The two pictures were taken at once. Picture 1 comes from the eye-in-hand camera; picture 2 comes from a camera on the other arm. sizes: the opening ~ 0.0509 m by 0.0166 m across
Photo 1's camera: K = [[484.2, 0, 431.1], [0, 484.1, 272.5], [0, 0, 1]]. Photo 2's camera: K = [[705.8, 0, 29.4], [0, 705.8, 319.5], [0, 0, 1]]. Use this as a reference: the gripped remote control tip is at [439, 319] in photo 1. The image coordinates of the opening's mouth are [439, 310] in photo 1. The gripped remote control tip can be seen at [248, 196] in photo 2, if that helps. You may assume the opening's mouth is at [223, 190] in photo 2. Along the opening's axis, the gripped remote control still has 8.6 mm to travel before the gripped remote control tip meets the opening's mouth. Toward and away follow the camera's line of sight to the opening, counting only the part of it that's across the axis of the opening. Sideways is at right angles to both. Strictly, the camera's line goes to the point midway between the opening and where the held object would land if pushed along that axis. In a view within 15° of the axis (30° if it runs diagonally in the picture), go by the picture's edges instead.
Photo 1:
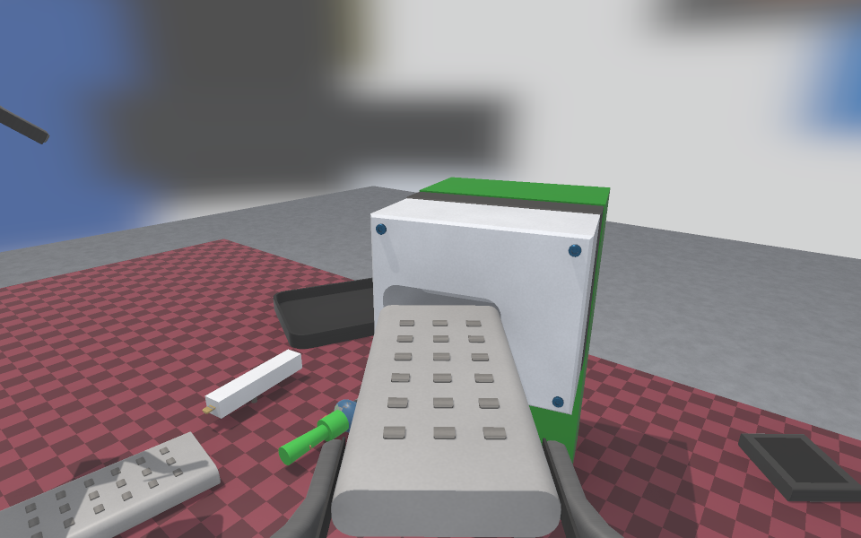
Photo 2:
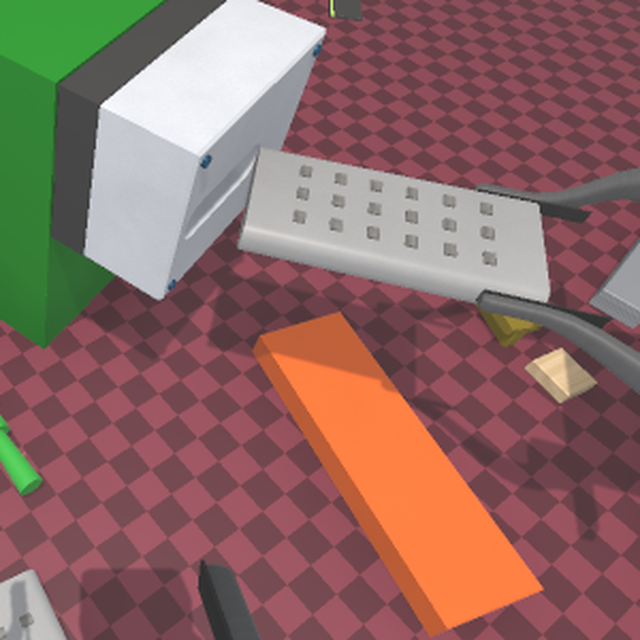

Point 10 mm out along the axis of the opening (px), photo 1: [430, 320]
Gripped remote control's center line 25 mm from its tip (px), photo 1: [440, 350]
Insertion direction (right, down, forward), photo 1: [0.37, -0.31, 0.88]
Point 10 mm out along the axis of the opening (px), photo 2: [247, 203]
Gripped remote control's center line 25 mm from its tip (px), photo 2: [320, 211]
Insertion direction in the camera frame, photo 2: [-0.77, -0.52, 0.36]
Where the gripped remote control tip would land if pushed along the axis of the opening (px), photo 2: [227, 185]
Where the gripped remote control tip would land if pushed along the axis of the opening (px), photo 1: [446, 311]
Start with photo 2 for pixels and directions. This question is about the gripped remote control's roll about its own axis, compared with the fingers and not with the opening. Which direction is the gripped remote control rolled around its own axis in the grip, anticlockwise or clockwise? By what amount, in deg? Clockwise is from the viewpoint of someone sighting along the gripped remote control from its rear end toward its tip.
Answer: 0.0°
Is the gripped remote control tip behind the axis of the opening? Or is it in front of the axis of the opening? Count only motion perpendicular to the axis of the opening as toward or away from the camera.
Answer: Behind
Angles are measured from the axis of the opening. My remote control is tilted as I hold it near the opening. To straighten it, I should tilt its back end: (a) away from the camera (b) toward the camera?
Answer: b
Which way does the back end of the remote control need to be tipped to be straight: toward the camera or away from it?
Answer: The back end needs to be tipped toward the camera.
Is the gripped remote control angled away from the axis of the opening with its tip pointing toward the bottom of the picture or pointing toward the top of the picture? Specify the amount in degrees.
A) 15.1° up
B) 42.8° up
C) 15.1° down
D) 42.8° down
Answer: C
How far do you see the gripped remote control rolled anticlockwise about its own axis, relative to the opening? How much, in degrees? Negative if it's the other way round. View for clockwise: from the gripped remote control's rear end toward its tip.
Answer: 0.2
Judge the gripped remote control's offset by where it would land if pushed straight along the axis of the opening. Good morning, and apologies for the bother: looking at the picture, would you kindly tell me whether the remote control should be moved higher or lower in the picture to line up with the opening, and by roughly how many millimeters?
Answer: Lower, by 2 mm
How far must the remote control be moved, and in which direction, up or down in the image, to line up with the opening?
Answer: 2 mm down
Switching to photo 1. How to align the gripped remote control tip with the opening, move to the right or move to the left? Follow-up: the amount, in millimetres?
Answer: Left, 2 mm
